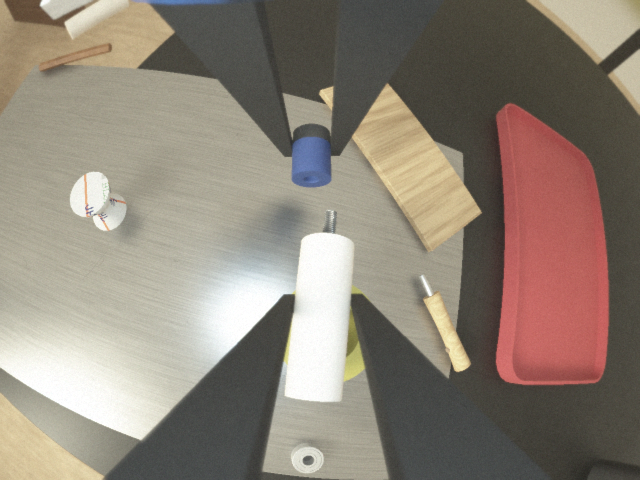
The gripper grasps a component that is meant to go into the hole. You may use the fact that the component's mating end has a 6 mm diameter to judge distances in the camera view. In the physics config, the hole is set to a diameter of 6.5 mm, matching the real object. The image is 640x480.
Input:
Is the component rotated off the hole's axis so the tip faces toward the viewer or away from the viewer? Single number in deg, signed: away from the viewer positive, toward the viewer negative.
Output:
11

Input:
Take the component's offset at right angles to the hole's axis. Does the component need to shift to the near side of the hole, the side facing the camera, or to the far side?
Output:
near

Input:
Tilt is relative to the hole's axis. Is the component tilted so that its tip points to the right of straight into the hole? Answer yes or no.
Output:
yes

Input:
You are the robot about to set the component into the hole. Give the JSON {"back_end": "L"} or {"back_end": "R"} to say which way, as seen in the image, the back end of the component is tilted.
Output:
{"back_end": "L"}

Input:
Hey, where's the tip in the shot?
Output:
(330, 212)

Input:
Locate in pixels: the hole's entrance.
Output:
(311, 179)

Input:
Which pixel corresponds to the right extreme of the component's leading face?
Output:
(337, 212)

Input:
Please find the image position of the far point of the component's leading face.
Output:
(330, 215)

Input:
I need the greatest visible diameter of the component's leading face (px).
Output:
13 px

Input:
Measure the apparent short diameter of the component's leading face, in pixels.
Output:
6 px

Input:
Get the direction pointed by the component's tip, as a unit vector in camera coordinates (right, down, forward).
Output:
[0.09, -0.91, 0.41]

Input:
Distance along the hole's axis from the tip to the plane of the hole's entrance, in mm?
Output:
13.9 mm

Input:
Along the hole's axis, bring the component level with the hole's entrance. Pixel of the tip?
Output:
(330, 184)

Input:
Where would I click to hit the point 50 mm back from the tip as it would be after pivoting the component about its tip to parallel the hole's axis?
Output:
(332, 324)
